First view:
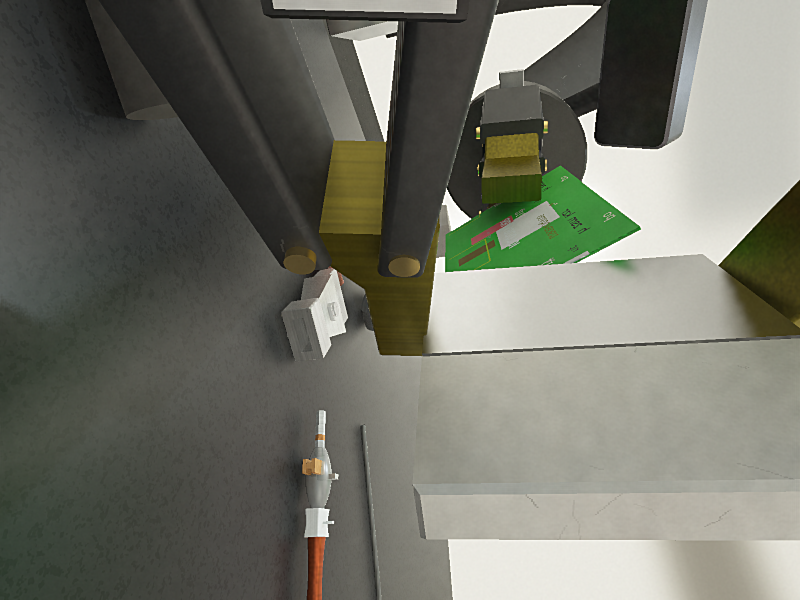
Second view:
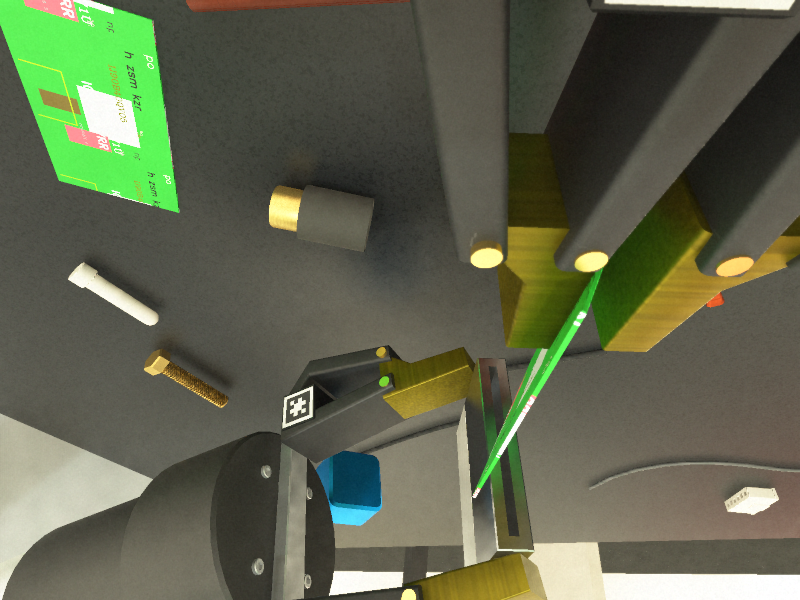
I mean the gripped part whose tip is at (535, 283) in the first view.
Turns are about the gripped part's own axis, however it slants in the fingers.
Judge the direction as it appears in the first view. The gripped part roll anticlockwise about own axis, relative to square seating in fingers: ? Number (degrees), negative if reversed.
27
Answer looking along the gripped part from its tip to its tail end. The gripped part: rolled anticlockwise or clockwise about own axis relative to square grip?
anticlockwise
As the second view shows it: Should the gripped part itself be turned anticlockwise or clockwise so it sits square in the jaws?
anticlockwise
